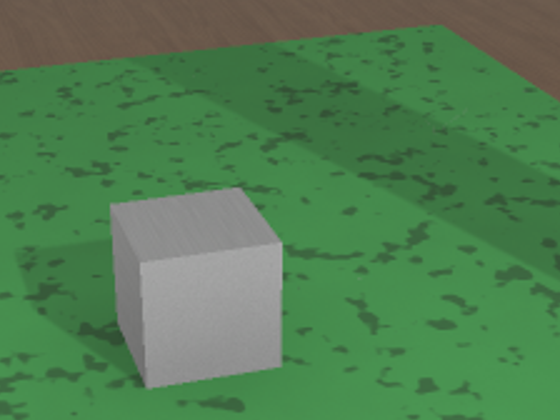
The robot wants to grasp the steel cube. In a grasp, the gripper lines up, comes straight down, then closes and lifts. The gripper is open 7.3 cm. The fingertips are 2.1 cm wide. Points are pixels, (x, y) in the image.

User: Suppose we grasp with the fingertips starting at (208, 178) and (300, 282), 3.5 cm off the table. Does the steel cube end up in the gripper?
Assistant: Yes
